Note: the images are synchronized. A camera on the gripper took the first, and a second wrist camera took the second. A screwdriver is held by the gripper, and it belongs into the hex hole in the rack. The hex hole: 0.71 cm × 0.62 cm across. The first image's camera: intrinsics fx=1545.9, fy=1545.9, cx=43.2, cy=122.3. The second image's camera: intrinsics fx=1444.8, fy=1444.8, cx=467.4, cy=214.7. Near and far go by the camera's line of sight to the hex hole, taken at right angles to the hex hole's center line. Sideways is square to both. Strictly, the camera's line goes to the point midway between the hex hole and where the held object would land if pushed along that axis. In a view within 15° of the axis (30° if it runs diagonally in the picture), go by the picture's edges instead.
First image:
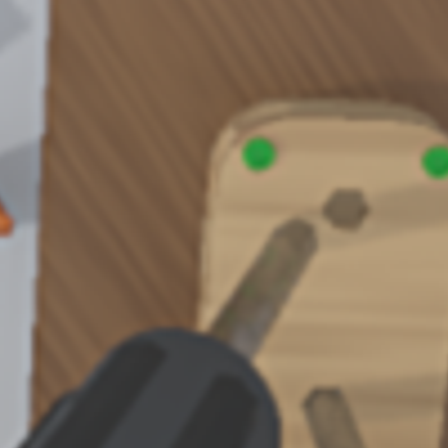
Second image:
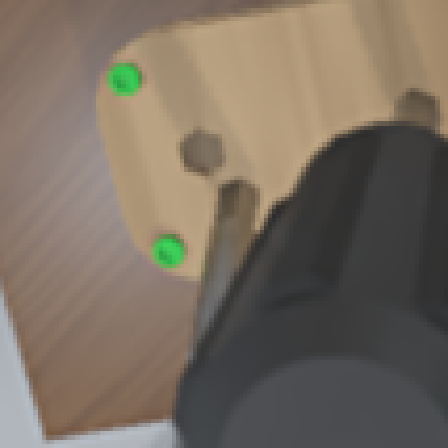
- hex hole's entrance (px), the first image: (345, 210)
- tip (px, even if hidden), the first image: (297, 237)
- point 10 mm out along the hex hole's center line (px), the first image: (359, 234)
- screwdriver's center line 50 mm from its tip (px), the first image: (213, 372)
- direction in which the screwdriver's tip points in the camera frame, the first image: [0.34, -0.24, 0.91]
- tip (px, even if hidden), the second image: (239, 194)
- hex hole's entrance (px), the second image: (202, 152)
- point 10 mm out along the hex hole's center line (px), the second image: (188, 169)
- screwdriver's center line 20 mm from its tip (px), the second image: (226, 281)
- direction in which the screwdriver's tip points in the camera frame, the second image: [-0.04, -0.58, 0.81]
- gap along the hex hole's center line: 1.1 mm
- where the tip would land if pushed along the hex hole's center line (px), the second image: (240, 192)
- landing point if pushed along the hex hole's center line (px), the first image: (296, 234)
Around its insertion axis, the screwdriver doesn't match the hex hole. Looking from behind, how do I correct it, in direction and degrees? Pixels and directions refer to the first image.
Counter-clockwise by 20°
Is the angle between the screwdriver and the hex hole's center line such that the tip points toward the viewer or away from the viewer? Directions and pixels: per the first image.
away
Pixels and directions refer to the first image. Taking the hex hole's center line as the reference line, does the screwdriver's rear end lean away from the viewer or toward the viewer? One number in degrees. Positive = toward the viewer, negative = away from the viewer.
11
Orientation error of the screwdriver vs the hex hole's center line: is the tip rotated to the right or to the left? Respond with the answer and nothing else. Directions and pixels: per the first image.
right
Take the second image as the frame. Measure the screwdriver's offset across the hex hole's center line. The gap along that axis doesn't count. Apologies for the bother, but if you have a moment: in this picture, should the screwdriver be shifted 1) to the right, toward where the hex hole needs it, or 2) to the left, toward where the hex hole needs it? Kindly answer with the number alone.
2
